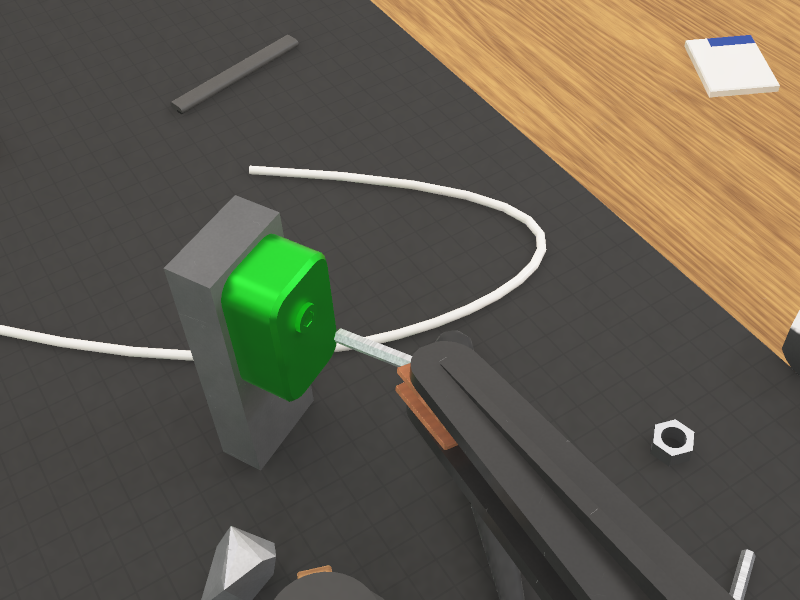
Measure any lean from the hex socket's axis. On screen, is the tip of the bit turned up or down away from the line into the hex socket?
down

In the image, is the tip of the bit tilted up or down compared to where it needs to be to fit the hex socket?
down

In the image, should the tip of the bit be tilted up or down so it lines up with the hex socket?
up

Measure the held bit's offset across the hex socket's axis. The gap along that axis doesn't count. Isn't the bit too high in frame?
No
